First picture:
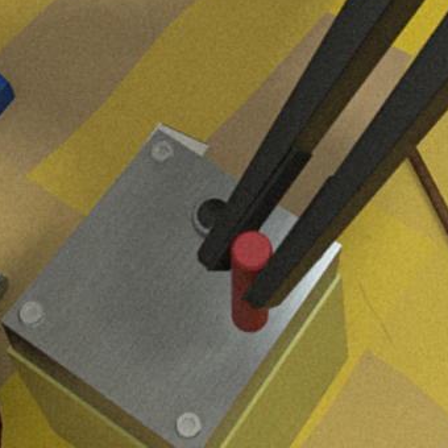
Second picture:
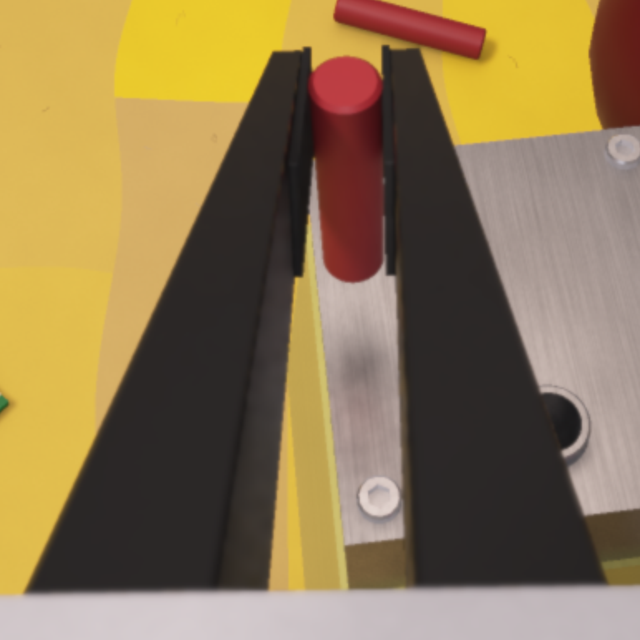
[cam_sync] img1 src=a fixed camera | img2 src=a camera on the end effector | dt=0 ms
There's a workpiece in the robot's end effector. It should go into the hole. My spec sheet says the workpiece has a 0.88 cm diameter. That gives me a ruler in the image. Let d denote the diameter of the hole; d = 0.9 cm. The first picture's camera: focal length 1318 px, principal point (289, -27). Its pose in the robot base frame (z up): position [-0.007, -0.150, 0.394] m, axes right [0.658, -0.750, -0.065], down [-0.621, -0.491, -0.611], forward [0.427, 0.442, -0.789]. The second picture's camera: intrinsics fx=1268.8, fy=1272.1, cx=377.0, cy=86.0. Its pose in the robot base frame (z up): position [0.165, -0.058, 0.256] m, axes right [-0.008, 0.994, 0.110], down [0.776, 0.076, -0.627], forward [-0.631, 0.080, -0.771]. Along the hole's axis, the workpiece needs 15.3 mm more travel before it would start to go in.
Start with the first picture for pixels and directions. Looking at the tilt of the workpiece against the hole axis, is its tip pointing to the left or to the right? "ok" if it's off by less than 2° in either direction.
ok

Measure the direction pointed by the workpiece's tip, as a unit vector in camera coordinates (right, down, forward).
[-0.04, 0.56, 0.83]

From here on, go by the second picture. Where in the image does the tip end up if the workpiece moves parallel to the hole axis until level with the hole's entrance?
(355, 309)

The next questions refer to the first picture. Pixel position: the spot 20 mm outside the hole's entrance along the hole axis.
(213, 181)

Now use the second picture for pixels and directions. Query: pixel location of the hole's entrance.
(550, 421)

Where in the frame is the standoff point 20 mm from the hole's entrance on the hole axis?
(565, 358)

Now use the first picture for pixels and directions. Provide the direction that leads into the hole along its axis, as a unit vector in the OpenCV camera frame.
[-0.04, 0.56, 0.83]

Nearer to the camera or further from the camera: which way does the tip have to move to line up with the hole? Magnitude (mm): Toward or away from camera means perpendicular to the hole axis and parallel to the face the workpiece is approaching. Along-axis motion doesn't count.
further, 32 mm

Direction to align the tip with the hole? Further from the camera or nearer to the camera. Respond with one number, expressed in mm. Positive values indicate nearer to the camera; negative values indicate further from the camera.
-32

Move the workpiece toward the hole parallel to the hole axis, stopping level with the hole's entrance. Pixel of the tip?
(249, 336)

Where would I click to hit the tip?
(250, 315)

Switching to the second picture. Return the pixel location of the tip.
(353, 258)

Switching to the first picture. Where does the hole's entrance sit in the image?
(214, 214)

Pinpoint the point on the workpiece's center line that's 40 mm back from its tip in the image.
(251, 250)

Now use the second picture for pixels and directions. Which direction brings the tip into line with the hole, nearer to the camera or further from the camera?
nearer

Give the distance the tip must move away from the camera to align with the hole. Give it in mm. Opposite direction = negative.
-15
